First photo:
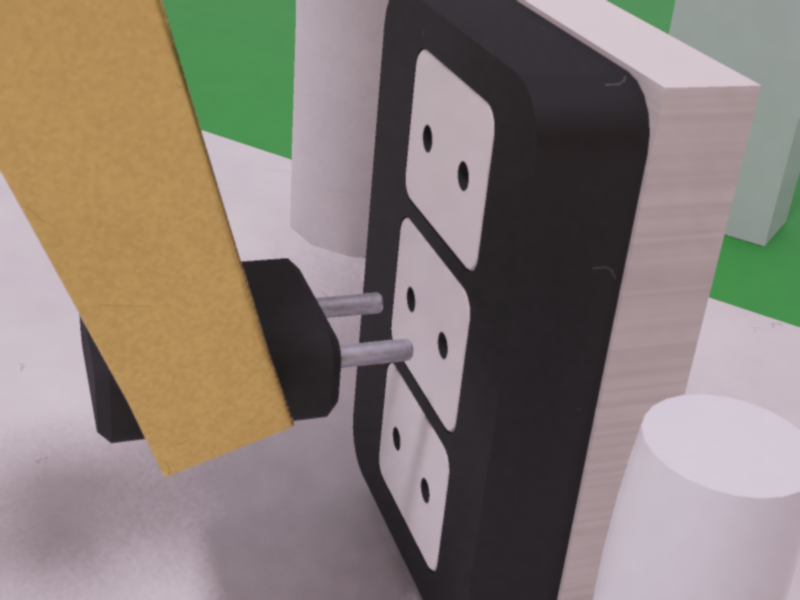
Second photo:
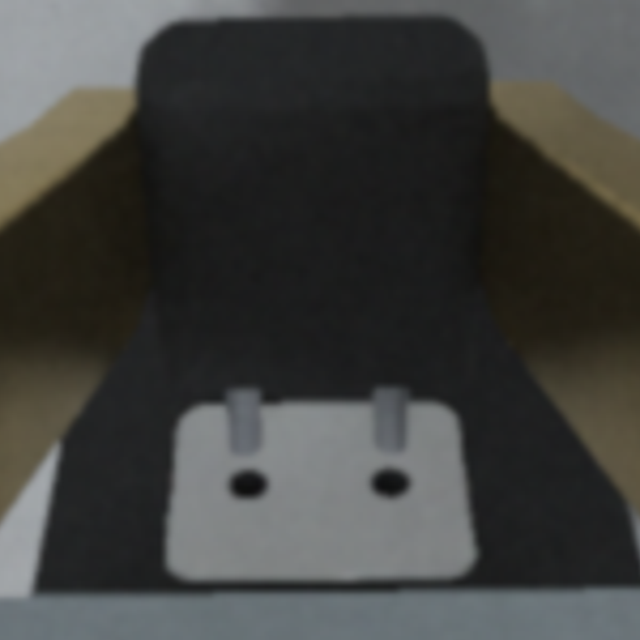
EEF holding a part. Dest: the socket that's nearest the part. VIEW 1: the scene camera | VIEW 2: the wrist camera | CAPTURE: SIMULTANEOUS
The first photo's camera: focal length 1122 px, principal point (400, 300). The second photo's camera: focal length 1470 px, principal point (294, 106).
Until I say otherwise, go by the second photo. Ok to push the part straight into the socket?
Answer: Yes. It's lined up and straight, so guide it straight in.
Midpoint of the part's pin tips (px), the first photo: (395, 325)
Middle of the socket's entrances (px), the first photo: (426, 321)
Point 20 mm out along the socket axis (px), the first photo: (331, 330)
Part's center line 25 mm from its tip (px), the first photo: (273, 336)
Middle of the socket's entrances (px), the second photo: (319, 483)
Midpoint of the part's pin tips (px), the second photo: (318, 446)
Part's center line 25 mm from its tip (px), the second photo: (315, 296)
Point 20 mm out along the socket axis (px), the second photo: (317, 370)
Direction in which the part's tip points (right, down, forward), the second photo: [0.02, 0.85, 0.52]
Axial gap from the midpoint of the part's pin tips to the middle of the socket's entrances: 6.7 mm
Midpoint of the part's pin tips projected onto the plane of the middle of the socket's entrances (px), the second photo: (318, 483)
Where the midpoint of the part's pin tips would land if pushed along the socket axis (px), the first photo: (426, 322)

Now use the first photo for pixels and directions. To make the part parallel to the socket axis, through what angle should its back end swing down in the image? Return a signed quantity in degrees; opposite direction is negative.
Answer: 0
